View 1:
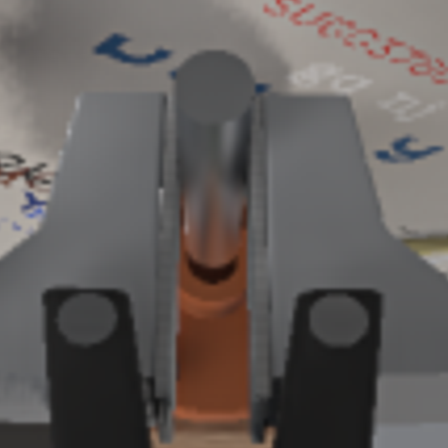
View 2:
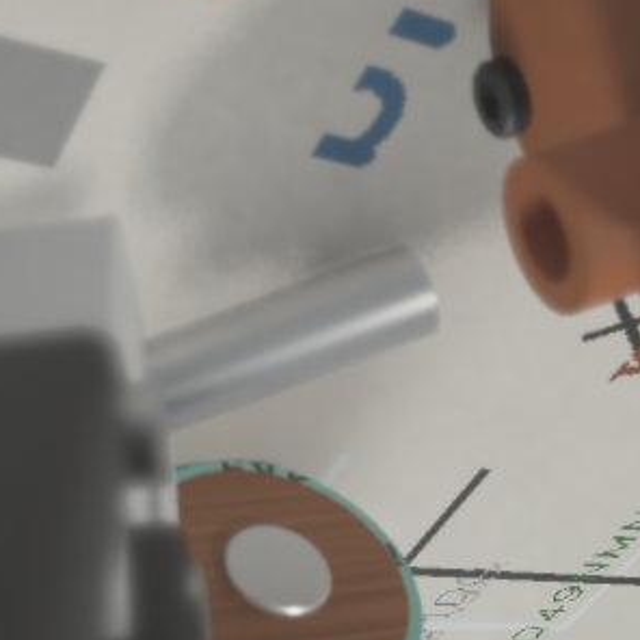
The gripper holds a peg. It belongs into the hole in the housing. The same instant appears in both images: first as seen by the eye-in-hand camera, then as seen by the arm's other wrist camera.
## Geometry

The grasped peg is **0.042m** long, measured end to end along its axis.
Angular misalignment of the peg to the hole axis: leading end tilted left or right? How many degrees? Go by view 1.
2° right

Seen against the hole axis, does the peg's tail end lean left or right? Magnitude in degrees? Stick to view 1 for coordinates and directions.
2° left

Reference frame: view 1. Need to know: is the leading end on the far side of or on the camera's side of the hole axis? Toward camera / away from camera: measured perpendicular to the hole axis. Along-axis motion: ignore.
camera's side

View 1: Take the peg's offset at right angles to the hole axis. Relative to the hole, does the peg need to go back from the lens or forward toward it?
Back from the lens, 0.6 mm.

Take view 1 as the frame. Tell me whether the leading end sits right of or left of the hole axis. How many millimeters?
0.2 mm left

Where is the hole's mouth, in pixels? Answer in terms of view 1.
[212, 258]

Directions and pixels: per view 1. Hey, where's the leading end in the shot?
[213, 240]

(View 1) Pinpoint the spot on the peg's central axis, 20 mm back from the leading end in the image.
[213, 184]

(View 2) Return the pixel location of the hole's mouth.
[544, 236]

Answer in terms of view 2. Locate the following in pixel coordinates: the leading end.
[416, 290]

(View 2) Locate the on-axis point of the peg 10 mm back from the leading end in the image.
[281, 340]

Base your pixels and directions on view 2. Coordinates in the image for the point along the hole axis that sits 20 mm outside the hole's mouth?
[276, 328]

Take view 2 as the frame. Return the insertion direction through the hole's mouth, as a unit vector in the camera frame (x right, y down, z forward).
[0.94, -0.32, 0.08]

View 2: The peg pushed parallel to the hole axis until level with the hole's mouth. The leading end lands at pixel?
[547, 245]

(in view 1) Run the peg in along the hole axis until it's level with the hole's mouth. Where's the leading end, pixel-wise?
[210, 262]
